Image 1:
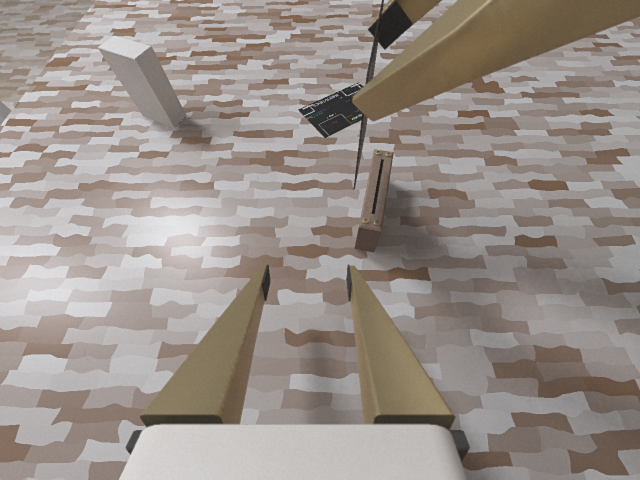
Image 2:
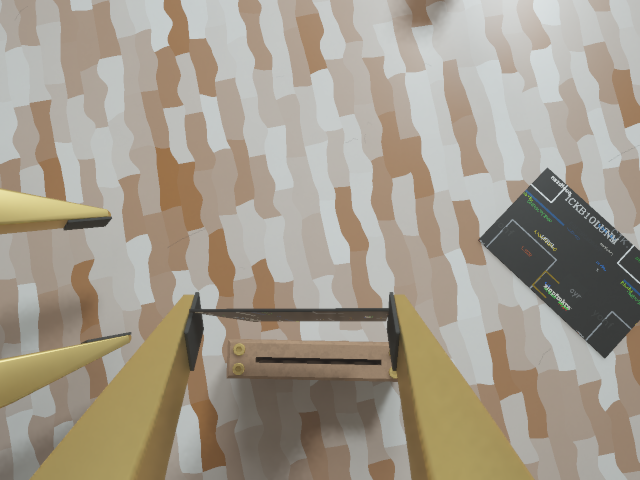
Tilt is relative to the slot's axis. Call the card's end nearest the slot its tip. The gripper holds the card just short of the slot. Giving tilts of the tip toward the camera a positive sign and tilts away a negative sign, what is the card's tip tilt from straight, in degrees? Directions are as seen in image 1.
-5.5°

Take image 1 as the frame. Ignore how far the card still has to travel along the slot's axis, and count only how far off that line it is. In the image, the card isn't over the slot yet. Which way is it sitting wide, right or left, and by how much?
Left, 17.2 mm

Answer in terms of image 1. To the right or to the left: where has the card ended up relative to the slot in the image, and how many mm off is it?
To the left, 17.2 mm
